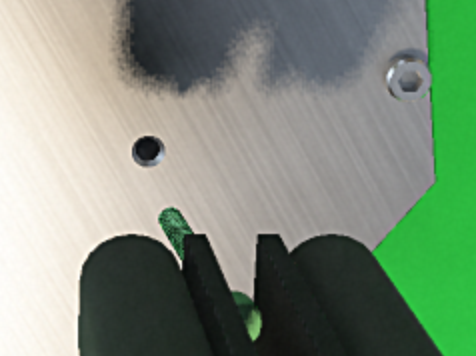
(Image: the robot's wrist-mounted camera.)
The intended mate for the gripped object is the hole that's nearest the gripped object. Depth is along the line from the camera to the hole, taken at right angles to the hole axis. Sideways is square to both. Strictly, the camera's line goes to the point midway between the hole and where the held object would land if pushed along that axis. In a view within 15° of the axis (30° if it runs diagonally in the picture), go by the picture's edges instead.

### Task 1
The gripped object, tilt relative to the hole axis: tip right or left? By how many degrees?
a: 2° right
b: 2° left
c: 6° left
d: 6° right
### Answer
c
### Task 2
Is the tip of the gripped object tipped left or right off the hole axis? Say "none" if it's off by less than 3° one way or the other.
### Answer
Left
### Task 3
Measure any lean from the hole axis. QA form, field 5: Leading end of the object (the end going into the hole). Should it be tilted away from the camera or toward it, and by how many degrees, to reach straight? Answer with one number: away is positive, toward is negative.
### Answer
7°
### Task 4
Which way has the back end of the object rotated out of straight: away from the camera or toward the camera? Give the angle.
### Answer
Away from the camera, 7°
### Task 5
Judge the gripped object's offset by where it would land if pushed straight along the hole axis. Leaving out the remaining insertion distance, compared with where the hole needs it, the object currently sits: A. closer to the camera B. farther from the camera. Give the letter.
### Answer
B
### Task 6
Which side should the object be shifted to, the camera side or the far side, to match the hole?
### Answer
The camera side, 0.8 mm.
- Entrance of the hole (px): (148, 151)
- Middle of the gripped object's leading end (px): (169, 217)
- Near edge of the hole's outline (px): (144, 140)
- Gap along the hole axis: 17.8 mm
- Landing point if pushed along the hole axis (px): (146, 158)
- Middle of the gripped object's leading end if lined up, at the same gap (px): (171, 210)
